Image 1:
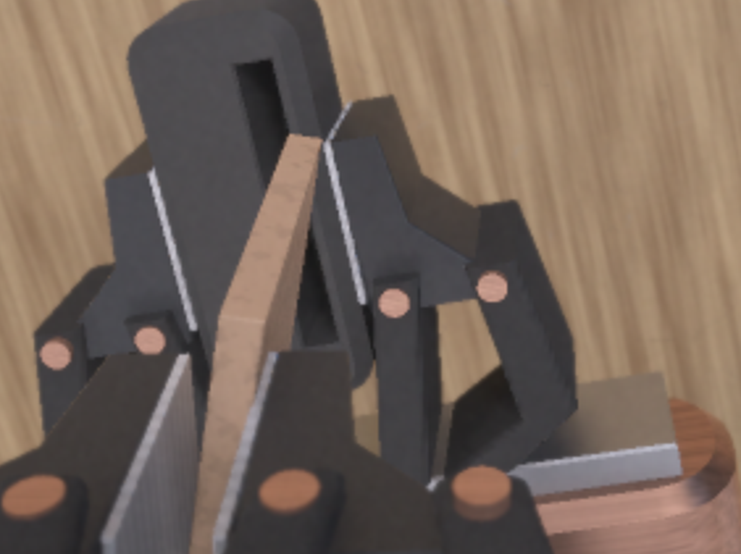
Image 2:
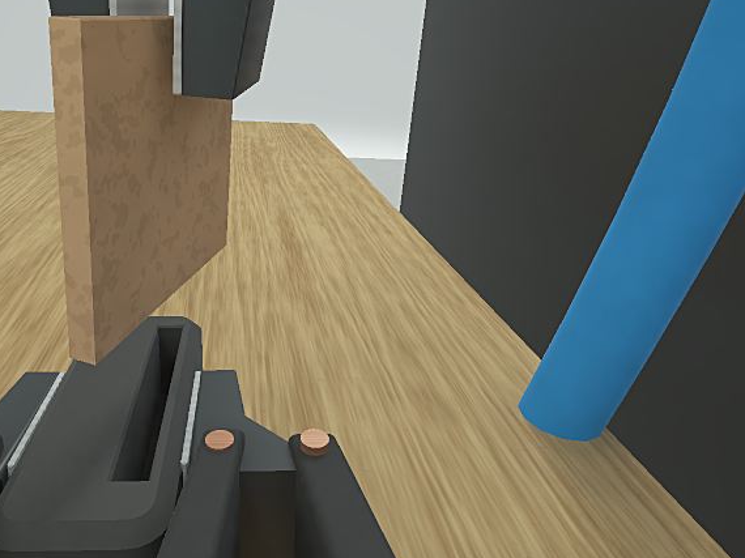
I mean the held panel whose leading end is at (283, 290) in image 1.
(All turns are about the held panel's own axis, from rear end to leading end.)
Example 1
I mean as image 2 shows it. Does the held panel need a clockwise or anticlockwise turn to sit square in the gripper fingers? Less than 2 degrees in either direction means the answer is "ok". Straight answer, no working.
anticlockwise

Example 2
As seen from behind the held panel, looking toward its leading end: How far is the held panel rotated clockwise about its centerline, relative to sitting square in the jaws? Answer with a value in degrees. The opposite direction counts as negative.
10

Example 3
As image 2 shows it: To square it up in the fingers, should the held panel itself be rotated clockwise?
no

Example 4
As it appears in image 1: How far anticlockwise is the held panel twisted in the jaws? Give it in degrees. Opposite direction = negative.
-10
